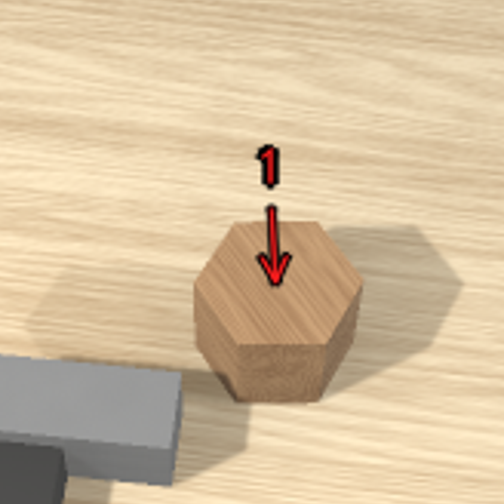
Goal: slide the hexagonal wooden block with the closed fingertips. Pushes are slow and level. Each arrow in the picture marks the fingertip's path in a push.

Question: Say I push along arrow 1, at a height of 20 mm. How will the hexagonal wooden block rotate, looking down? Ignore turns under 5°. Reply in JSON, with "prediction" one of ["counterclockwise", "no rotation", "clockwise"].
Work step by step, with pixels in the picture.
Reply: The push goes from (271, 208) to (275, 281).
In the picture, it goes mostly down.
The center of mass is at (276, 313).
The push's line passes through the center of mass.
Pushing down, through the center of mass, slides it with almost no turn.
Answer: {"prediction": "no rotation"}
